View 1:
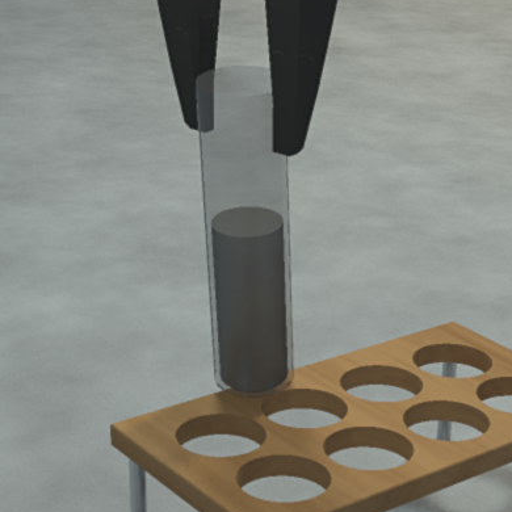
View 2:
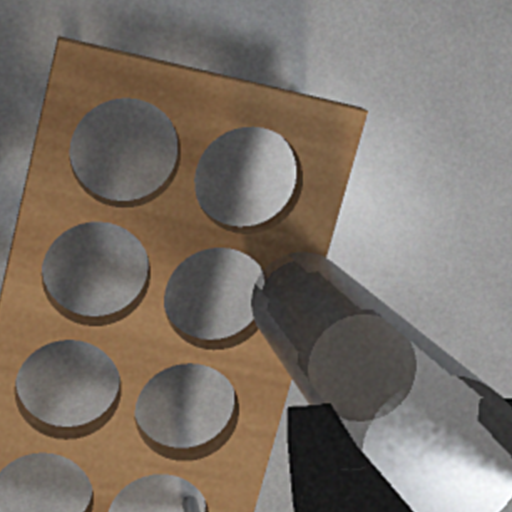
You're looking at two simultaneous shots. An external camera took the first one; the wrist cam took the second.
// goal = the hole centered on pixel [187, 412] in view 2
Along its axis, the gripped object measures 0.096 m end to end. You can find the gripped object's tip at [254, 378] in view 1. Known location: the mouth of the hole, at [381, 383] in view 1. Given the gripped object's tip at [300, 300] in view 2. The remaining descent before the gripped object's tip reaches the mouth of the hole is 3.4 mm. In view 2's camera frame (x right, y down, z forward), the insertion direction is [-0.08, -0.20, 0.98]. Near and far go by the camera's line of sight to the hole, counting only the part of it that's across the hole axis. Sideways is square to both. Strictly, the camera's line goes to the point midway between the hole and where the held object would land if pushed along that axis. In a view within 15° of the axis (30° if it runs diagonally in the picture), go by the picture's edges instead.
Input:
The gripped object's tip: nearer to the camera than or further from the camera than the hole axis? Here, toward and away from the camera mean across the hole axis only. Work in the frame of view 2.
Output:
Nearer
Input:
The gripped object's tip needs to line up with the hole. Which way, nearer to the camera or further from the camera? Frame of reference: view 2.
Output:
Further
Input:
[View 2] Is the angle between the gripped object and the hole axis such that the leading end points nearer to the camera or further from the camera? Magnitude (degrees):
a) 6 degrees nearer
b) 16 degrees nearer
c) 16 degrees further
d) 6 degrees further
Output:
d
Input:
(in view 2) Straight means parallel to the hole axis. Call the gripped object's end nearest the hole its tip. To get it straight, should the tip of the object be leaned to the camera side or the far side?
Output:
Lean it 6° to the camera side.
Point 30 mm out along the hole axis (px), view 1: [386, 295]
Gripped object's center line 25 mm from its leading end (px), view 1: [251, 307]
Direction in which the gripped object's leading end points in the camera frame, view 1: [-0.01, 0.84, 0.55]
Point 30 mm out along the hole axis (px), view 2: [204, 473]
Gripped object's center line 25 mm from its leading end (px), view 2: [325, 328]
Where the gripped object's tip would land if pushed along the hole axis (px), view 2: [297, 296]
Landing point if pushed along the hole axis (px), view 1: [254, 388]
